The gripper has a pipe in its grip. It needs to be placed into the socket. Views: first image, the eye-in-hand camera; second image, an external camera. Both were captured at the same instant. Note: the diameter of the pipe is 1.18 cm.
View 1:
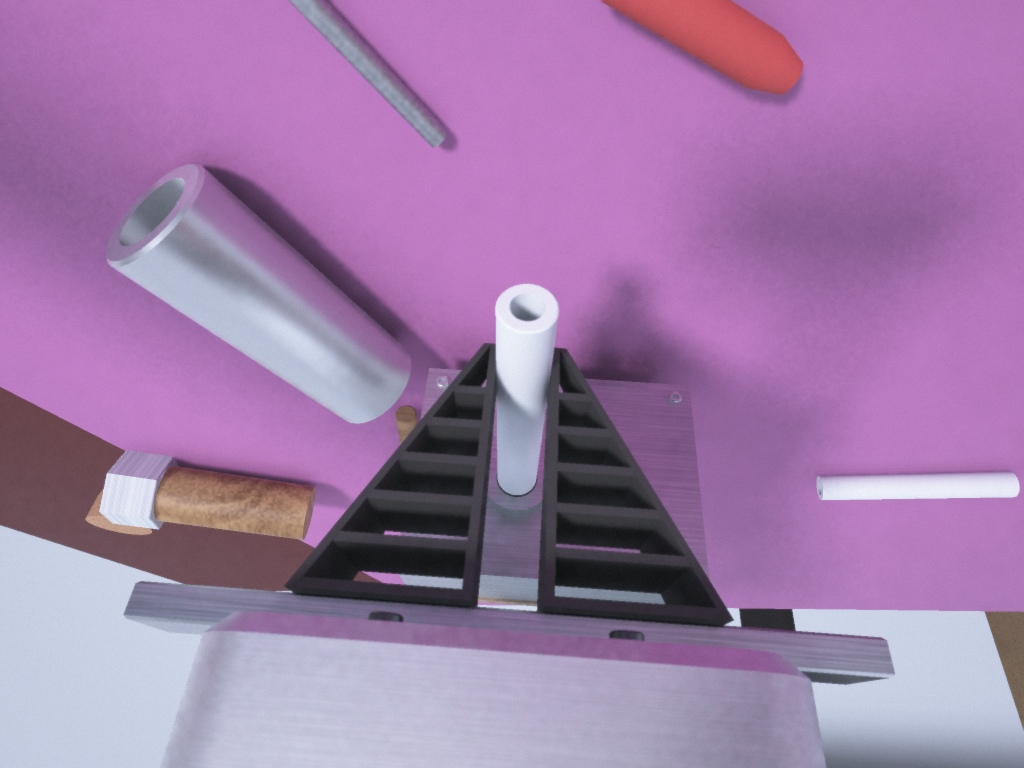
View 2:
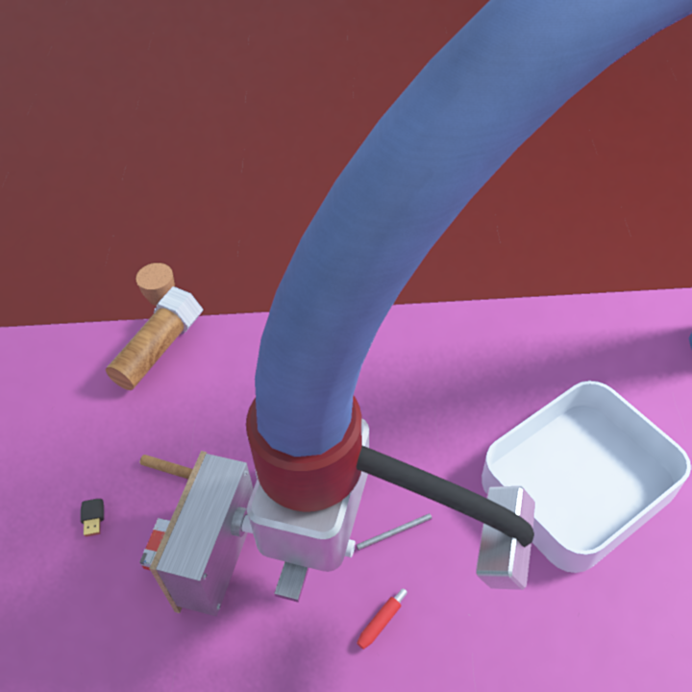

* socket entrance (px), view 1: (516, 477)
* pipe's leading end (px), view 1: (516, 476)
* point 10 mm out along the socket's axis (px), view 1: (517, 464)
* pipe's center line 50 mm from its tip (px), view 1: (522, 392)
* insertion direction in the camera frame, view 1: [-0.02, 0.52, 0.86]
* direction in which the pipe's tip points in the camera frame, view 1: [-0.02, 0.52, 0.85]
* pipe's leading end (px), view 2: (244, 523)
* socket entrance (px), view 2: (244, 522)
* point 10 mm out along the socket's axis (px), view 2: (257, 526)
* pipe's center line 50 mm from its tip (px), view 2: (310, 539)
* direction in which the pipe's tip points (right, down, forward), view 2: [-0.97, -0.19, 0.18]
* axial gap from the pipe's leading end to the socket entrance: 0.2 mm
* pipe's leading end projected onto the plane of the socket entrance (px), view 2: (244, 523)
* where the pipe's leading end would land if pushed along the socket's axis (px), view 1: (516, 476)

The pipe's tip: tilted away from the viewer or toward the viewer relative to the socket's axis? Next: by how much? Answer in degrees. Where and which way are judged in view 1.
0°

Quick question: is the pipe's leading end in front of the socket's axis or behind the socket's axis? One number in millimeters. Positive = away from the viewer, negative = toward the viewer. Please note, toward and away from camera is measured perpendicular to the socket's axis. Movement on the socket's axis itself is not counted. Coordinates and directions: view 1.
0.2

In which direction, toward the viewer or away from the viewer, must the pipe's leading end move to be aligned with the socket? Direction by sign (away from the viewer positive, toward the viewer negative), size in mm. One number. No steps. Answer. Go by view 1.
-0.2

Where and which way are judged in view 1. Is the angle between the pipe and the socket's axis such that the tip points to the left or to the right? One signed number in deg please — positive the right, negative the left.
0

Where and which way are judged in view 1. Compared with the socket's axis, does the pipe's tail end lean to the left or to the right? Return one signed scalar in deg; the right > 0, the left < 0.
0
